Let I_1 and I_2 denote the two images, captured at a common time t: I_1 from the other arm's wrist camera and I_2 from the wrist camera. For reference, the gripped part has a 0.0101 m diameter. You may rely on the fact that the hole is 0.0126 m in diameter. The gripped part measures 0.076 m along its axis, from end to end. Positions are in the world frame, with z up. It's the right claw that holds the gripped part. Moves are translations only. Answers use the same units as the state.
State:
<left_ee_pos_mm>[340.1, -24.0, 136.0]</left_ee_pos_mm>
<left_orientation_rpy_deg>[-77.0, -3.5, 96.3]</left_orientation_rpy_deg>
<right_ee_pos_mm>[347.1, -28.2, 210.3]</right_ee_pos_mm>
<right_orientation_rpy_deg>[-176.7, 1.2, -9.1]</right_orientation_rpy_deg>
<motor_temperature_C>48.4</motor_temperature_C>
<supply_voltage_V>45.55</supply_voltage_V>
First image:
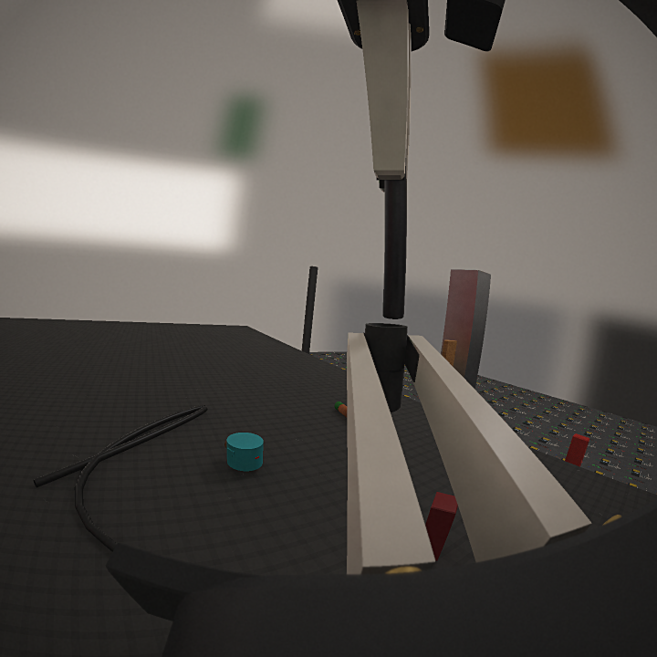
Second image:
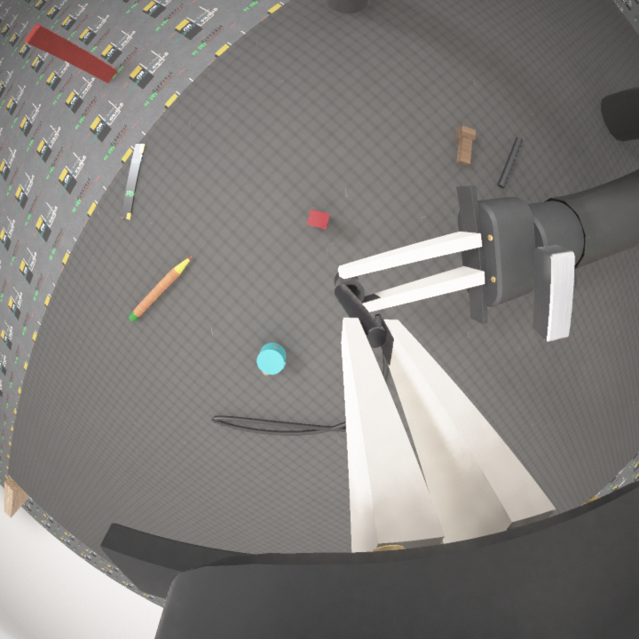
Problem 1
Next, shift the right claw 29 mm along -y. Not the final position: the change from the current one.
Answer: [0.0, -29.0, 0.0]
